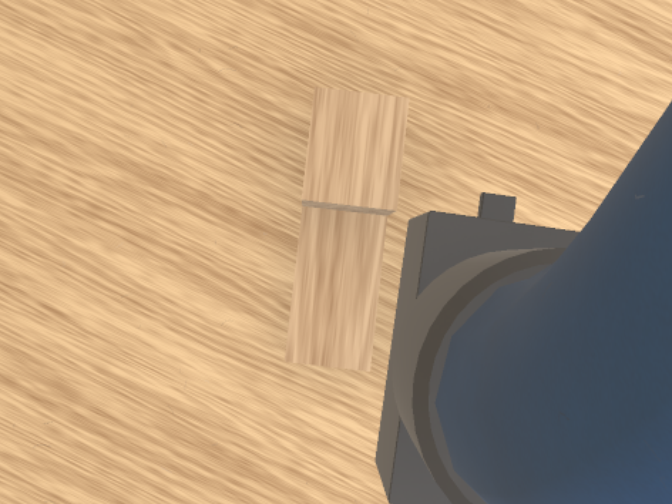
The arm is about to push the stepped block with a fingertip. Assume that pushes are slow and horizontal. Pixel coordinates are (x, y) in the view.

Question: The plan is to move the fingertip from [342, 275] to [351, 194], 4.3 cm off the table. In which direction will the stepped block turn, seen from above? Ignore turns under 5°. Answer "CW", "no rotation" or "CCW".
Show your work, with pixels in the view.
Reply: In the view, it goes mostly up.
The center of mass is at [348, 189].
The push's line passes through the center of mass.
Pushing up, through the center of mass, slides it with almost no turn.
Answer: no rotation
